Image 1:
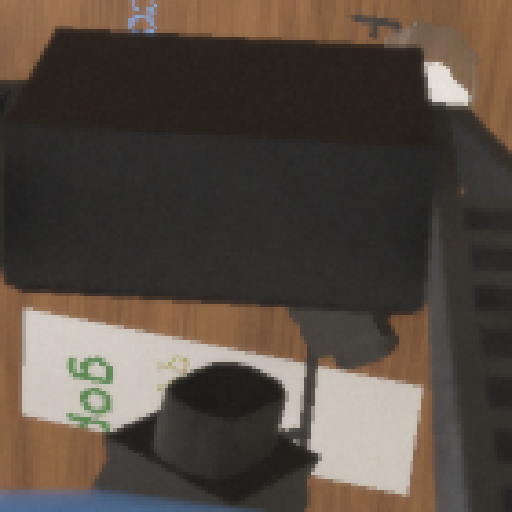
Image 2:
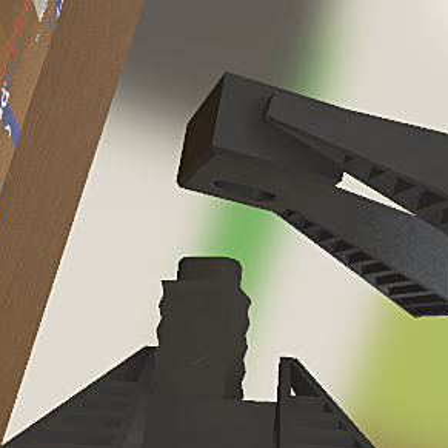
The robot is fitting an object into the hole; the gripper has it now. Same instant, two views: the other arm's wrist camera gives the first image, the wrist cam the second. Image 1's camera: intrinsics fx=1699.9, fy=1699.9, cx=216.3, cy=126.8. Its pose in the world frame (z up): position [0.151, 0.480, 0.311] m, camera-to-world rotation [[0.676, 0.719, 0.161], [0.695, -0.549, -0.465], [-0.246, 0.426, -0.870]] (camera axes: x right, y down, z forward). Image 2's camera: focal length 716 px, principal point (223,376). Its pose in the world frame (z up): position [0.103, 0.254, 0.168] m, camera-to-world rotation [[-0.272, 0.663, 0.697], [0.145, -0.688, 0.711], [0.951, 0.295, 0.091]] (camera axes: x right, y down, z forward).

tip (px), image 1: (227,388)
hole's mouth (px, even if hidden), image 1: (278,245)
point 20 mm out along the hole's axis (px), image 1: (268,432)
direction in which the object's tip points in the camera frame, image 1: [0.21, -0.93, -0.29]
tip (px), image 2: (210,262)
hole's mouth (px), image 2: (243,191)
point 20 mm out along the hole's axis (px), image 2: (227,275)
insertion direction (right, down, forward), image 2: [0.19, -0.98, -0.01]
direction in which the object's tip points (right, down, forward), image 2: [0.09, -0.99, 0.14]
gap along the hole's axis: 18.6 mm
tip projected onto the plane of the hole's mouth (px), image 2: (226,181)
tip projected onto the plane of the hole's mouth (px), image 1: (234,220)
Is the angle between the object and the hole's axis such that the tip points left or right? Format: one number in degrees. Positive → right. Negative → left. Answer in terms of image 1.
10
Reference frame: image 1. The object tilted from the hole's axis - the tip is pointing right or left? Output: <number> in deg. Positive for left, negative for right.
-10
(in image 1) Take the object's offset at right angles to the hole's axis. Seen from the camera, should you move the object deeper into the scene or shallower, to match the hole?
Shallower
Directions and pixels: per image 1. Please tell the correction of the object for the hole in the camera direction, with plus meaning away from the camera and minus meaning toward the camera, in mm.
-5.7 mm
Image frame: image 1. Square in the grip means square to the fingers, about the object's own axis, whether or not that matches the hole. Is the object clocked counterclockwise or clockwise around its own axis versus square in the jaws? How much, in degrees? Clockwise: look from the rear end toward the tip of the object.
counterclockwise, 14 degrees
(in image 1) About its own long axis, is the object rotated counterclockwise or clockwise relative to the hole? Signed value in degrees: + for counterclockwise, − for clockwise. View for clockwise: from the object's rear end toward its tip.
32
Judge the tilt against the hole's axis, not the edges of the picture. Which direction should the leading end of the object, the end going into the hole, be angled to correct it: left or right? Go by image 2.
right
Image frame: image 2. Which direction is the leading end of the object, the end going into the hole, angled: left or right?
left
